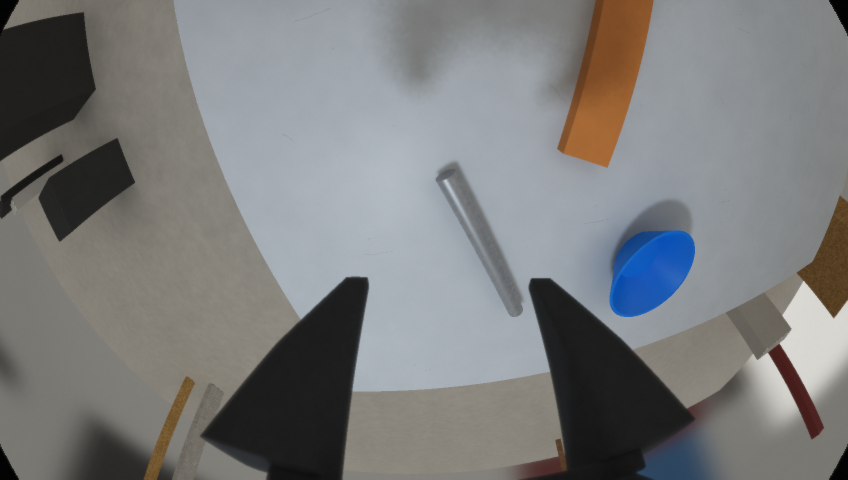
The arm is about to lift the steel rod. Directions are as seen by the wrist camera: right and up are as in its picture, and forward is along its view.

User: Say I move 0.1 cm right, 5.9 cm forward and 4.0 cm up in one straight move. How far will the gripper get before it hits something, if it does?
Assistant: All the way

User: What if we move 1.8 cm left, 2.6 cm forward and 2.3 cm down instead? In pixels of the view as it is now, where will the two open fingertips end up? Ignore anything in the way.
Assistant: (344, 320) and (473, 323)

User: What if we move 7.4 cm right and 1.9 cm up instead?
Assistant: (556, 232) and (662, 235)
